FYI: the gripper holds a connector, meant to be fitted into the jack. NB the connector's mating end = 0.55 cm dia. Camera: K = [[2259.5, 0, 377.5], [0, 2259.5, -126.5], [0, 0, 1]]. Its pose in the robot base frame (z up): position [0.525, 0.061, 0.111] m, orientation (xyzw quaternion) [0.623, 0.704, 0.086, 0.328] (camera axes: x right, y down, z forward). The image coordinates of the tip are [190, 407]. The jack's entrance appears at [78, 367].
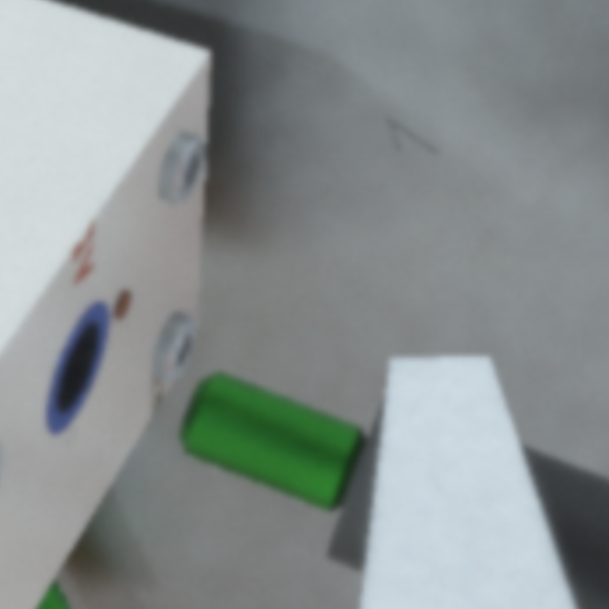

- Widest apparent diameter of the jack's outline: 101 px
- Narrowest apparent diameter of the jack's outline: 29 px
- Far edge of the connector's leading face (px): [194, 409]
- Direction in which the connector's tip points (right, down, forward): [-0.93, -0.34, 0.12]
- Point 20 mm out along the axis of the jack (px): [376, 475]
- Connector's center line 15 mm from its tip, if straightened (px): [419, 490]
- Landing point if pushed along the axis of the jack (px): [74, 366]
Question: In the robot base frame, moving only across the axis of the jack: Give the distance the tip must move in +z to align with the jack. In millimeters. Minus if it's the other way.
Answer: 0
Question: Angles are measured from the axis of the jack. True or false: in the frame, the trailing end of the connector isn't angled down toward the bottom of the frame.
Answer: False
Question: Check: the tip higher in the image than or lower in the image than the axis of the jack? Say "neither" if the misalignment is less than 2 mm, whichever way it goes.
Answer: neither
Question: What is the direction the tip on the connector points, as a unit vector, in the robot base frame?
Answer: [-0.20, -0.98, 0.06]
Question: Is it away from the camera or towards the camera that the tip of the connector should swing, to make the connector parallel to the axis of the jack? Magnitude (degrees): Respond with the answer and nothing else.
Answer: 8° away
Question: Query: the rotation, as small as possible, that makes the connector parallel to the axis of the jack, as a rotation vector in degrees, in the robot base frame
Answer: [3, 0, 7]
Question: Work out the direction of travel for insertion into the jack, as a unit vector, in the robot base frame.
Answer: [-0.08, -1.00, 0.00]
